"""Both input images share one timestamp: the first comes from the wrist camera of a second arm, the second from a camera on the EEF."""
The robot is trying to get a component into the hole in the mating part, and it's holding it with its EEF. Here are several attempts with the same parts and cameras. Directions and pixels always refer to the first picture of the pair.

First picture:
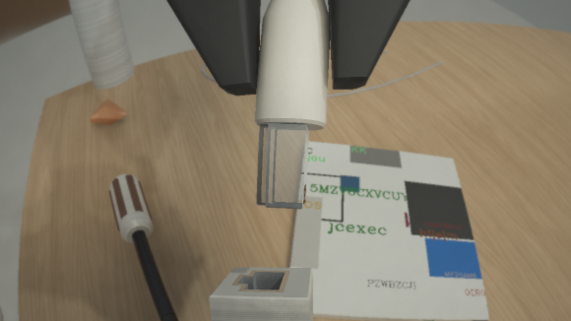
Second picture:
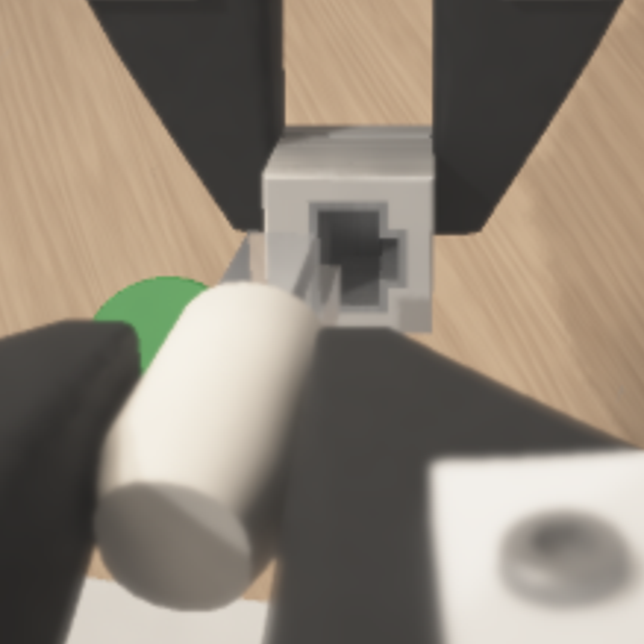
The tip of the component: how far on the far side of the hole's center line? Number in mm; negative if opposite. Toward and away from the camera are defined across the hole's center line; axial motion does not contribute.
-4.5
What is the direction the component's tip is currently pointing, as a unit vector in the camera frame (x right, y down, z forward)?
[-0.05, 0.99, 0.16]

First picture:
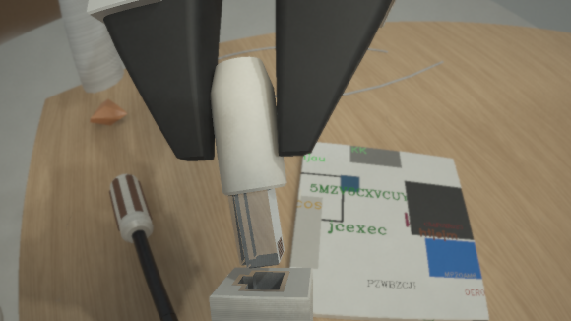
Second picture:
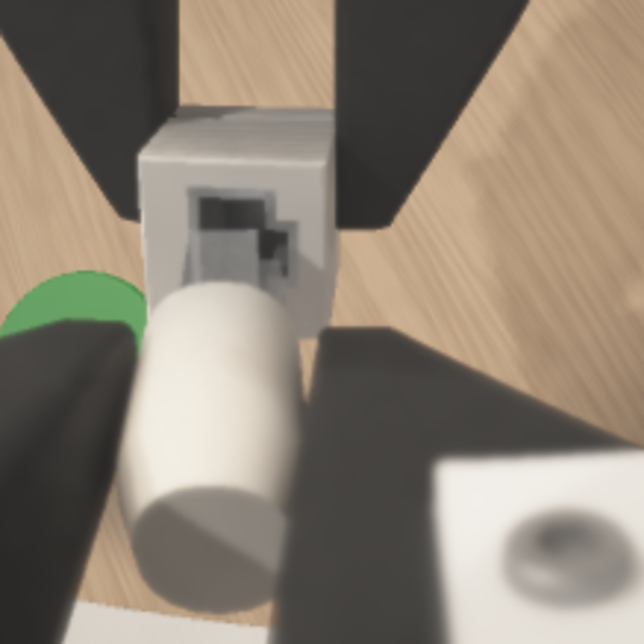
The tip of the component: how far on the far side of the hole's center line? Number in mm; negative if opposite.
1.7
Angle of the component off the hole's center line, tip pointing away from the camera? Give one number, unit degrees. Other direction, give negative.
-2
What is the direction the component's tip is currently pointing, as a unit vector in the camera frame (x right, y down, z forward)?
[0.14, 0.98, 0.15]

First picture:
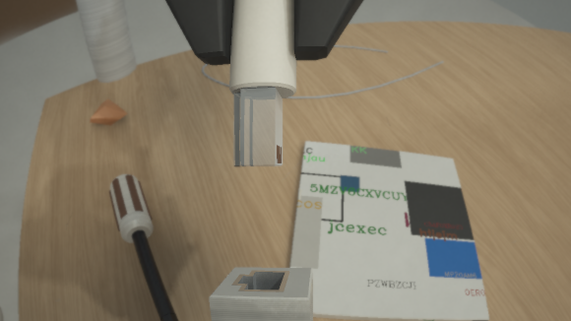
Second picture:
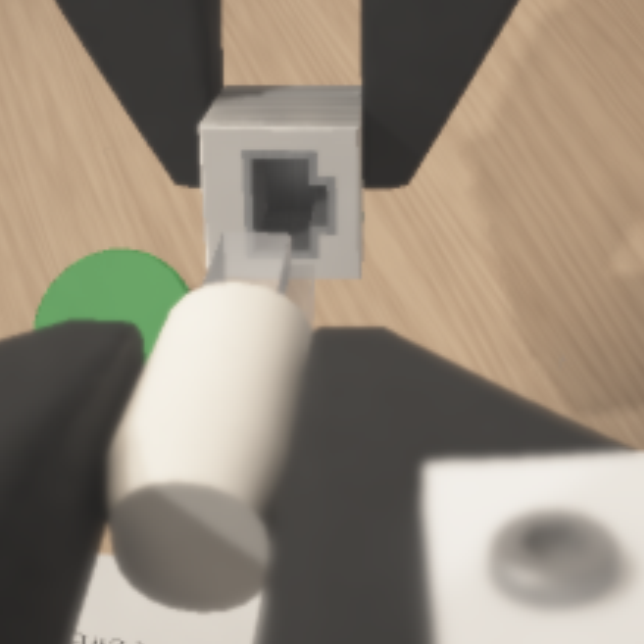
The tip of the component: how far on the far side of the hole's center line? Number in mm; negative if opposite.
0.0
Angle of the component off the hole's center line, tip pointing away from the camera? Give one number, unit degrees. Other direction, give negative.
0
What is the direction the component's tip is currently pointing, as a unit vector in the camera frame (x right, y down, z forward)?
[0.00, 0.99, 0.16]

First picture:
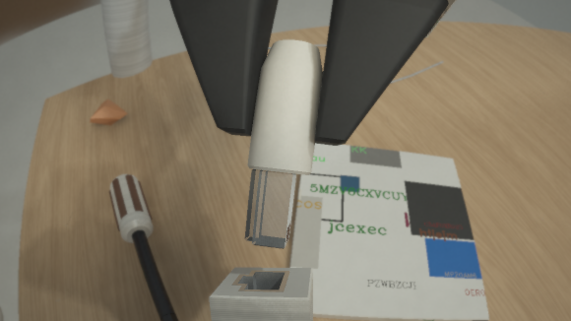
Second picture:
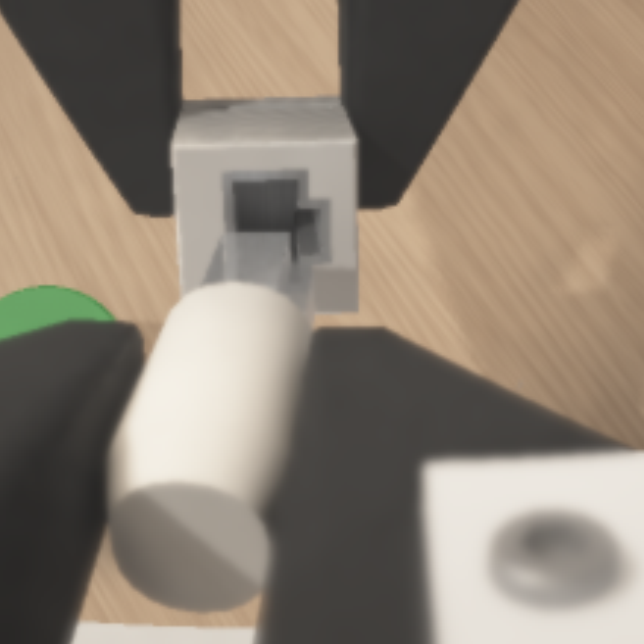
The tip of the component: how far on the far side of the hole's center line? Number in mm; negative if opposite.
2.5
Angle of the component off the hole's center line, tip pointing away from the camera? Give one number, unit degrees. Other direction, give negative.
0
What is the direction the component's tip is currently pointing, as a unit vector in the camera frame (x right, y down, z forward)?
[-0.12, 0.98, 0.14]
